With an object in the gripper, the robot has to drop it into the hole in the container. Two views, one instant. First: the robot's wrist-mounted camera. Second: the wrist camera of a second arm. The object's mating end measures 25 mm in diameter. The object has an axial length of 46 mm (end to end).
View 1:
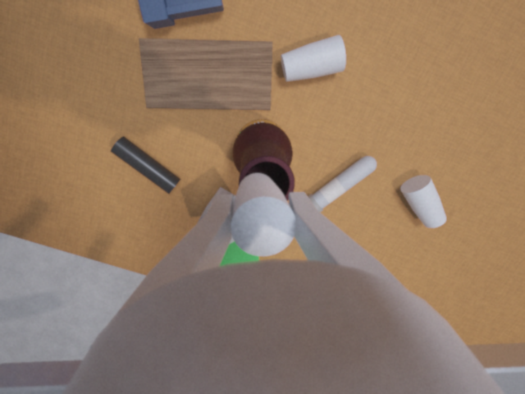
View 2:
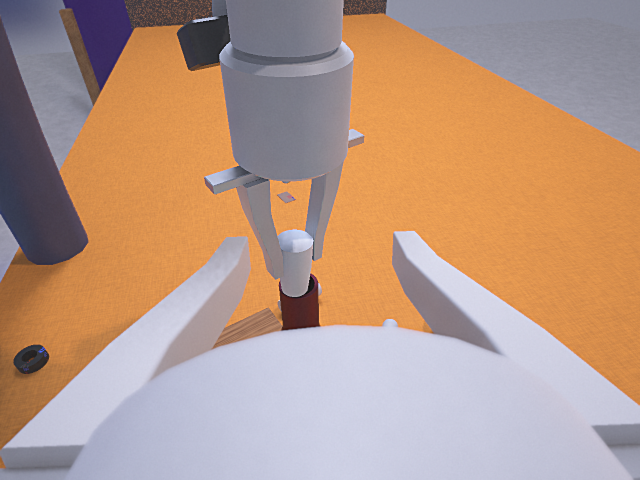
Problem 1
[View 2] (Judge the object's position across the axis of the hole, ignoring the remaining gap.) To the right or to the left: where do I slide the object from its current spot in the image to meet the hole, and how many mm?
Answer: To the right, 3.1 mm
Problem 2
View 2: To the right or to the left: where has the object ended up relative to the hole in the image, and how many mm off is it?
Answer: To the left, 3.1 mm
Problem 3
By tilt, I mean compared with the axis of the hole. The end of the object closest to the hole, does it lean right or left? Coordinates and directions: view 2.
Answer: It leans left.
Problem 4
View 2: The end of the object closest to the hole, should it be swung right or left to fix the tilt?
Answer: It should be swung right.
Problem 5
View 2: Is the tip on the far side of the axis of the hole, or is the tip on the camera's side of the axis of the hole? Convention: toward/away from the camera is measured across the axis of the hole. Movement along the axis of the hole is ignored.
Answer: camera's side
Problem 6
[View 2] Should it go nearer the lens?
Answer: No
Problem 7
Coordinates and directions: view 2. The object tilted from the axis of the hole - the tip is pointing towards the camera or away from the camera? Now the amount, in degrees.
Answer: towards, 1°
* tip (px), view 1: (256, 191)
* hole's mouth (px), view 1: (266, 184)
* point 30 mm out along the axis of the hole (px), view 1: (269, 203)
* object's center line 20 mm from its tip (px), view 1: (259, 204)
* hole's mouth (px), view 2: (298, 283)
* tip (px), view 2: (294, 287)
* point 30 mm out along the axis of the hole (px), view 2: (296, 255)
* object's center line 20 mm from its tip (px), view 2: (294, 268)
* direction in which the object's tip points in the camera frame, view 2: [-0.03, 0.79, 0.61]
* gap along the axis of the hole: 1.8 mm
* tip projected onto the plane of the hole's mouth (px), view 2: (294, 289)
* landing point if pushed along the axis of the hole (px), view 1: (256, 189)
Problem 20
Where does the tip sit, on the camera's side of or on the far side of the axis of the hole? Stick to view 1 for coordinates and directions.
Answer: far side
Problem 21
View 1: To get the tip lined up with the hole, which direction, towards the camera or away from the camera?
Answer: towards
